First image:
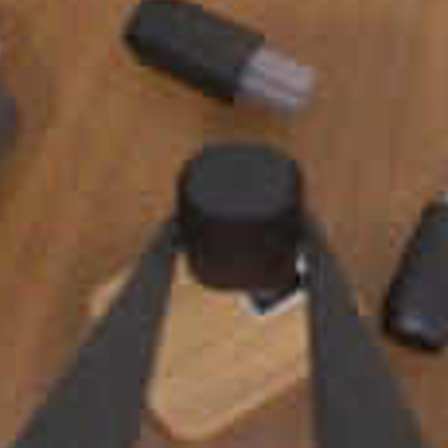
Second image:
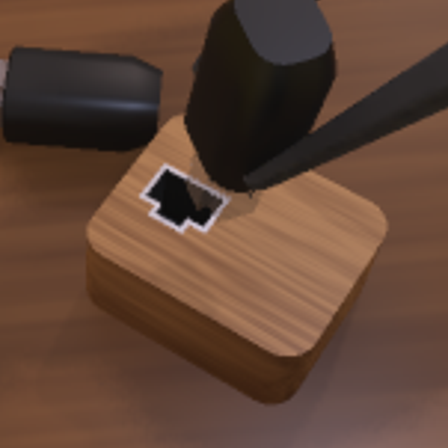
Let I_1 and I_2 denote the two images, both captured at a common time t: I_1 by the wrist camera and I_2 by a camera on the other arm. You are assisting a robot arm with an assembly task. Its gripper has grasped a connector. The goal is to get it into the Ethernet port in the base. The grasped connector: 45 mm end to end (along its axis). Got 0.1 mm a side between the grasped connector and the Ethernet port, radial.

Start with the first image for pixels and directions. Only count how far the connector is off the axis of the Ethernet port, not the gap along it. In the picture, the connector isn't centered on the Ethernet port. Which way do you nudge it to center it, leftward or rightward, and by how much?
Rightward, 6.3 mm
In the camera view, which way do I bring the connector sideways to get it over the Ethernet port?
To the right
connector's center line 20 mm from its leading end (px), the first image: (242, 241)
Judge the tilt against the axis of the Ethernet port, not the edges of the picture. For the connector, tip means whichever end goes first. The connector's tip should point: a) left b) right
a
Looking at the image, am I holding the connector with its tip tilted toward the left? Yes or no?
No
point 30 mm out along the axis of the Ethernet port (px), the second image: (199, 91)
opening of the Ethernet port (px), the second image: (184, 197)
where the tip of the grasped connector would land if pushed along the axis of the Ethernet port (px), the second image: (214, 226)
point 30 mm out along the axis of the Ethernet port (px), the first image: (297, 227)
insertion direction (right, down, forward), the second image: [0.04, 0.48, 0.87]
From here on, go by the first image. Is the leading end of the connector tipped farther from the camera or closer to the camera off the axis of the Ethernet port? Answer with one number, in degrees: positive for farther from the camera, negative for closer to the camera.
4
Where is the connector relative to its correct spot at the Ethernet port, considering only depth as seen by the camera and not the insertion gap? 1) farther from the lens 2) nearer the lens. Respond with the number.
2
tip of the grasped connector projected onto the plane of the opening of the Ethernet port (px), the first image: (238, 298)
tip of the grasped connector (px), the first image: (243, 277)
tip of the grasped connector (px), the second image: (221, 188)
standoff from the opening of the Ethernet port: 11.7 mm
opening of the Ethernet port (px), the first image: (276, 286)
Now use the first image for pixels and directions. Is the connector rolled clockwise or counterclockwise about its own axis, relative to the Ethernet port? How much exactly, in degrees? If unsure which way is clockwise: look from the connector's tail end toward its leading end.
36 degrees clockwise
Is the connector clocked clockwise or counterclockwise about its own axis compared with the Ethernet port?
clockwise
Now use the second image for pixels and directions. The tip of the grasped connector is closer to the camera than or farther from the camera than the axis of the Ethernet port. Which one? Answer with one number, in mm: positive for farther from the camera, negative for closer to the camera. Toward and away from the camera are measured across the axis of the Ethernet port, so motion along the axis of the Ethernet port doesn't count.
-4.8
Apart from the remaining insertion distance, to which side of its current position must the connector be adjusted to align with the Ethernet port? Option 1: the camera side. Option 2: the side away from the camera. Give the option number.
2
